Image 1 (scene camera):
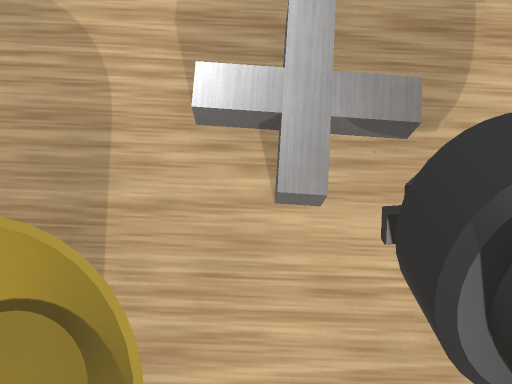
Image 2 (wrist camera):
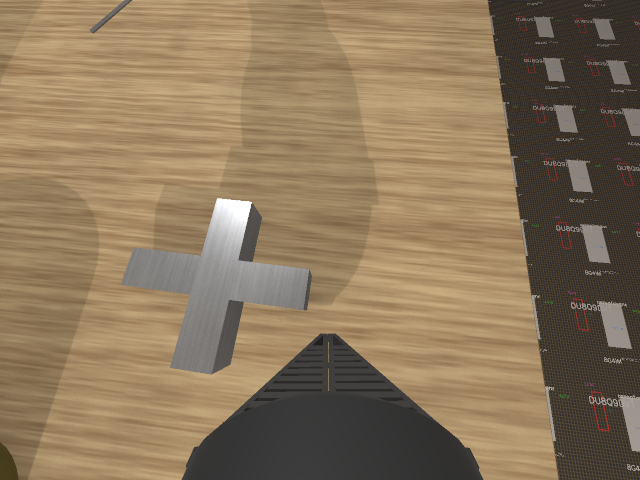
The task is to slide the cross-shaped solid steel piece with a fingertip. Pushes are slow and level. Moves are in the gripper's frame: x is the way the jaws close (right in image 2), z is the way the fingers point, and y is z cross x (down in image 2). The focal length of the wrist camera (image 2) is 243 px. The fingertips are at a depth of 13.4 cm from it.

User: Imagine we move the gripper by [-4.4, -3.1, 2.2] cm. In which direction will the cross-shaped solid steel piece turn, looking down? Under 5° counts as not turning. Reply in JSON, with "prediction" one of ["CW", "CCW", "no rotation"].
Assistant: {"prediction": "CCW"}

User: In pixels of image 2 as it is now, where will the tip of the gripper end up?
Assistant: [253, 271]
